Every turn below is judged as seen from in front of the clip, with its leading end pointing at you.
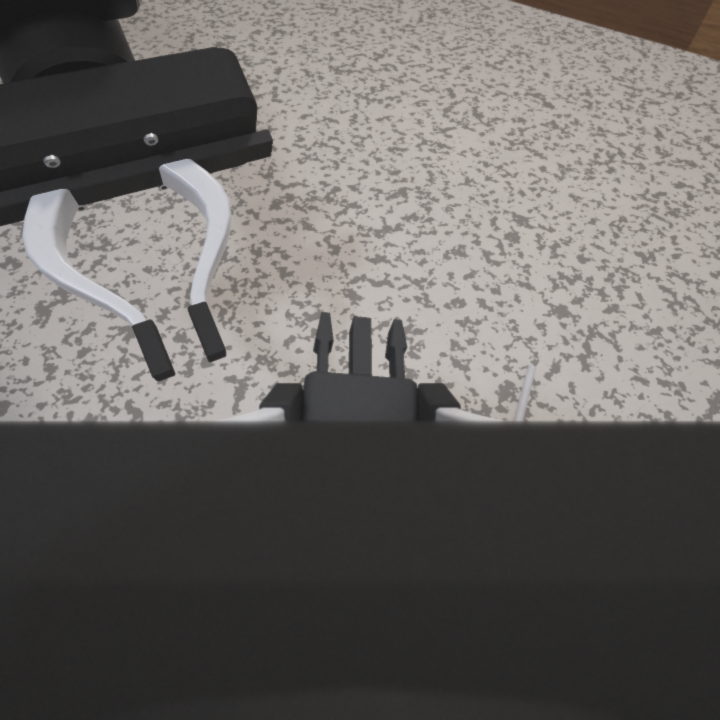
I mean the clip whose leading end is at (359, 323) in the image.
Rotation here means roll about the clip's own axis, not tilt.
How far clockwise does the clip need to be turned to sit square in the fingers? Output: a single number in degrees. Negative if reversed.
9.9

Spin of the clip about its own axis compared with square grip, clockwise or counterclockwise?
Counterclockwise
